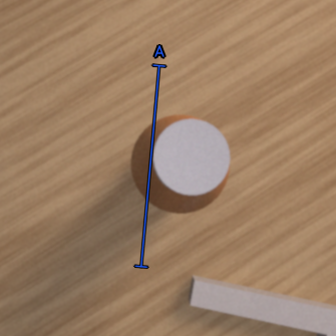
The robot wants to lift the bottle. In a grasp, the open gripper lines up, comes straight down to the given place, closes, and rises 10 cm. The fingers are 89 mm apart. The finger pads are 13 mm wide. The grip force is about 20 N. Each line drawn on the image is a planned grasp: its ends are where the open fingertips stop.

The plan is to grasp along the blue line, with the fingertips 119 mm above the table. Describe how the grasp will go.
It slips out as the fingers close.
